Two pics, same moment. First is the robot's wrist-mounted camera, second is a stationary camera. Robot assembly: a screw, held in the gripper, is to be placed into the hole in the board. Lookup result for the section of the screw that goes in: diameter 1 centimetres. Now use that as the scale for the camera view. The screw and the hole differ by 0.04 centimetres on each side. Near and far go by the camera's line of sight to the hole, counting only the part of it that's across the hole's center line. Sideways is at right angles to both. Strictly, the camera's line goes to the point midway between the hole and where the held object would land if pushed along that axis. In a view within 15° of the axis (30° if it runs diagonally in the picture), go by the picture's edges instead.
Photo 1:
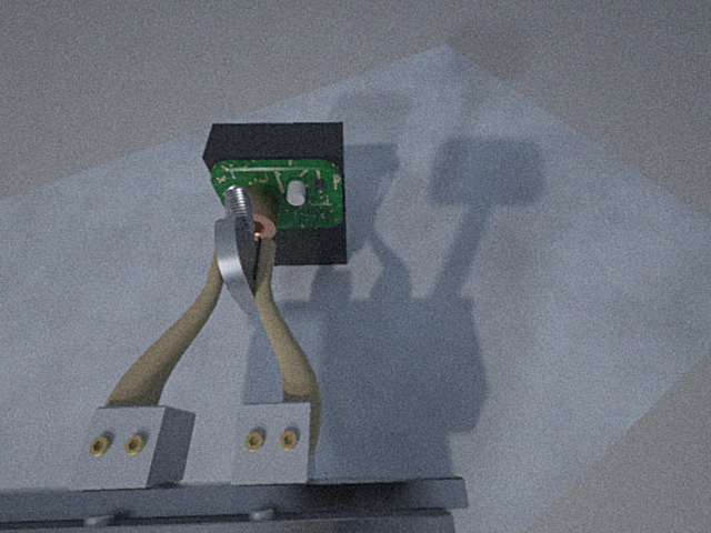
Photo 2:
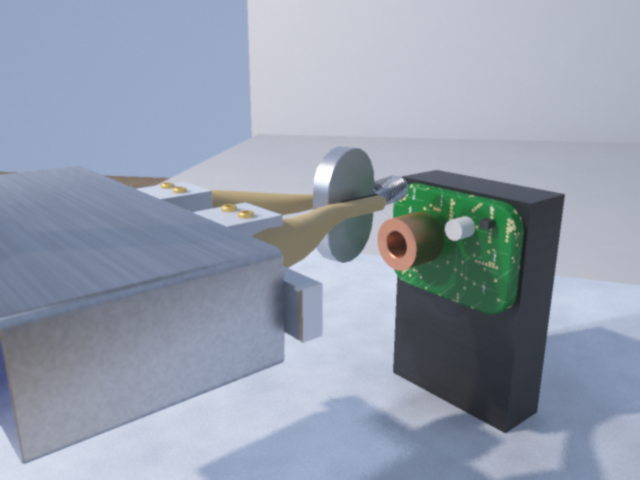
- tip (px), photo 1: (237, 194)
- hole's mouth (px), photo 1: (252, 227)
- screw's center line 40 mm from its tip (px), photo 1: (245, 280)
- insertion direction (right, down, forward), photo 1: [-0.03, -0.86, 0.50]
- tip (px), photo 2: (397, 187)
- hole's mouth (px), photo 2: (396, 244)
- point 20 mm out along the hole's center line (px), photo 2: (359, 255)
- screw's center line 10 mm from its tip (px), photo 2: (383, 192)
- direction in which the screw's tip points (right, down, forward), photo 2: [0.60, -0.24, 0.76]
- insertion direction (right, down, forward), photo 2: [0.77, -0.19, 0.61]
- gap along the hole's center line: 1.2 mm
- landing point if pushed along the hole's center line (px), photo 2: (399, 187)
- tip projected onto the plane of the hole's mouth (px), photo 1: (238, 192)
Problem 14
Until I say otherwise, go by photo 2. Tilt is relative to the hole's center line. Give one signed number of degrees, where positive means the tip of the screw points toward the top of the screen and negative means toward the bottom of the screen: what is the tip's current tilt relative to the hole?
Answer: 5
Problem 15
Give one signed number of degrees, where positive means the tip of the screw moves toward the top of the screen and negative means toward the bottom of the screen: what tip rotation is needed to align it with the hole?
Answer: -5
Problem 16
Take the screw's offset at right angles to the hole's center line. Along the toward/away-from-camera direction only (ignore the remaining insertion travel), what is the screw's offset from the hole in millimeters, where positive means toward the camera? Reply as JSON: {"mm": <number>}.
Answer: {"mm": 9.1}
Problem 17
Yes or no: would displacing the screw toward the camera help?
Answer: No
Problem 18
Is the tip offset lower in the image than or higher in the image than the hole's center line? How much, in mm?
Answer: higher, 21.5 mm
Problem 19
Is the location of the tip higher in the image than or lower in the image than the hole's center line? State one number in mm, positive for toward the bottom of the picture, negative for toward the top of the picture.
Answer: -21.5
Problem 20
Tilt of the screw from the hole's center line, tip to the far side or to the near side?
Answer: far side
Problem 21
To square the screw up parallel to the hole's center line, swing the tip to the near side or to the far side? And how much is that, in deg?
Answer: near side, 12°
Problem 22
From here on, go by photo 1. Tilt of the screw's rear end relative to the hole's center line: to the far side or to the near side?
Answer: near side
